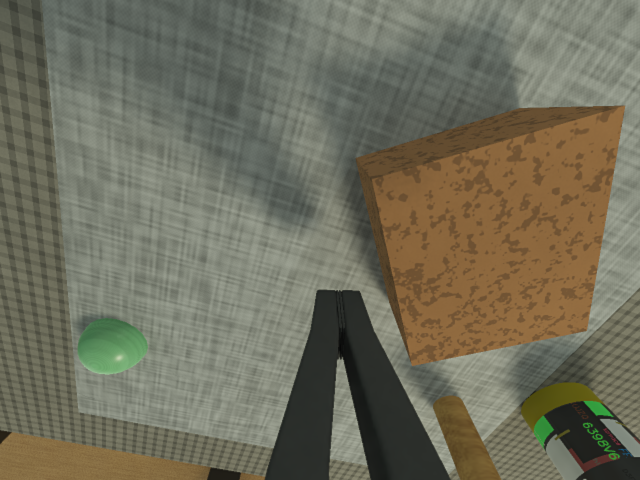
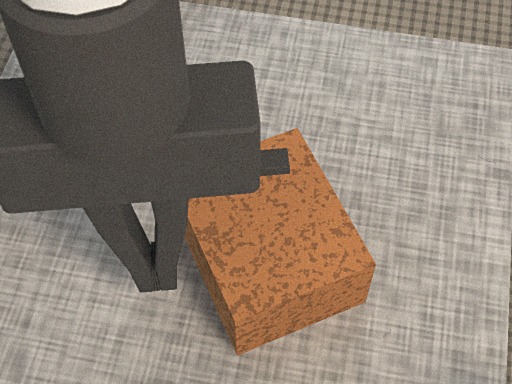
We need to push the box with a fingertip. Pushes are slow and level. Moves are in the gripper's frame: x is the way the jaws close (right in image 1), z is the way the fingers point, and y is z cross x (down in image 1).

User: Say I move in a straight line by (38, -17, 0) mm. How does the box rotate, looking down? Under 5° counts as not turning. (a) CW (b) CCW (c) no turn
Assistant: c

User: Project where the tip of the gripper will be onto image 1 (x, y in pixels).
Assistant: (427, 276)

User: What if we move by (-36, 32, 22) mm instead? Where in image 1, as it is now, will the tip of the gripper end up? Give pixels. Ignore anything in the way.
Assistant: (271, 323)

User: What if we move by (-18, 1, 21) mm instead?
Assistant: (302, 279)

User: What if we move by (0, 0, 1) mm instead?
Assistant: (337, 304)
